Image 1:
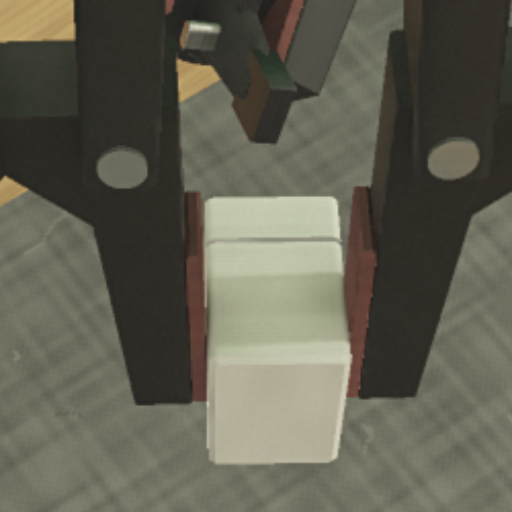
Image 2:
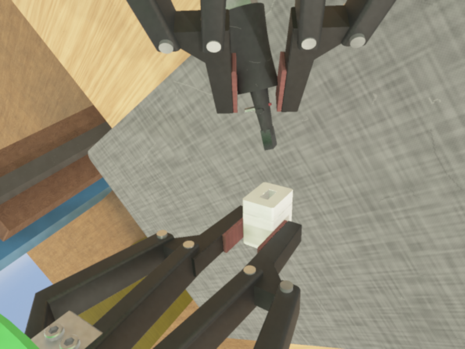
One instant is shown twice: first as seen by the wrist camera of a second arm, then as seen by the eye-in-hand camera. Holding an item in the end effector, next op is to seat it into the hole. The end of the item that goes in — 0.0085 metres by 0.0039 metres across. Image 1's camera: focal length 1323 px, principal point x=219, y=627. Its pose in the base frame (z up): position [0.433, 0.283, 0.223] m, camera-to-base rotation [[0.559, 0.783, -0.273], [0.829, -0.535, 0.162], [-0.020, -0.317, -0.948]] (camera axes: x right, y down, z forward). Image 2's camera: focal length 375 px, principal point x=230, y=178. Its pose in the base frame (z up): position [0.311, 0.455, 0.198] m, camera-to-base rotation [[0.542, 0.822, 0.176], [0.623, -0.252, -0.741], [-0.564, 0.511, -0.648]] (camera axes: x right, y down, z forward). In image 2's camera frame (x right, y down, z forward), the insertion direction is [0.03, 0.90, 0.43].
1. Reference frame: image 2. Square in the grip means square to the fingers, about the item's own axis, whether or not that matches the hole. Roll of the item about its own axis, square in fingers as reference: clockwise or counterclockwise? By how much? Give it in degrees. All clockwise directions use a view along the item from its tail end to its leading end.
clockwise, 16.1°

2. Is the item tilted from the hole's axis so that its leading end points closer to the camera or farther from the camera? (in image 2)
closer

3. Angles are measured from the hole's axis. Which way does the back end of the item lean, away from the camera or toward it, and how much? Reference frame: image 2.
Away from the camera, 10.8 degrees.

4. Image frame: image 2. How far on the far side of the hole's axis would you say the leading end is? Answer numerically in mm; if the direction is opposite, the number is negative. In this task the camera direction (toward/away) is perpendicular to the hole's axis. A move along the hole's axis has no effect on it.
-1.9

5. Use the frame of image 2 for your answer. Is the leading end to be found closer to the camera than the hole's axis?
yes

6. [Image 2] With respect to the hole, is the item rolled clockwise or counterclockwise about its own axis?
counterclockwise

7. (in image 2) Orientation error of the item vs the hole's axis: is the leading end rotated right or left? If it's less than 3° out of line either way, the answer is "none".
right

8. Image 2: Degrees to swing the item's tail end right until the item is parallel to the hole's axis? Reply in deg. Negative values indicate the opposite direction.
+12.5
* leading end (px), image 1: x=273, y=117
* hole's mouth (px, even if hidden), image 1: x=267, y=258
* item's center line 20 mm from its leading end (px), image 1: x=227, y=26
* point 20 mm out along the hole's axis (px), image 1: x=261, y=143
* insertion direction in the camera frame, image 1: [0.02, 0.88, -0.47]
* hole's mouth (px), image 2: x=268, y=194
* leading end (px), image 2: x=270, y=147
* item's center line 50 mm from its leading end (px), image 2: x=245, y=23
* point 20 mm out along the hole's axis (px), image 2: x=268, y=153
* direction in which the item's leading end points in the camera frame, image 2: [0.23, 0.95, 0.23]
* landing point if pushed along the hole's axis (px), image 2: x=270, y=196
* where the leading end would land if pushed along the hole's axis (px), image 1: x=282, y=251

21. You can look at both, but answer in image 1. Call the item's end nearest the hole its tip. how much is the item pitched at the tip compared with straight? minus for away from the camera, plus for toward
+2.2°

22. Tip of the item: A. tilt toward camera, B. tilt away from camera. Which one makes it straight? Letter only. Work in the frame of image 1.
B
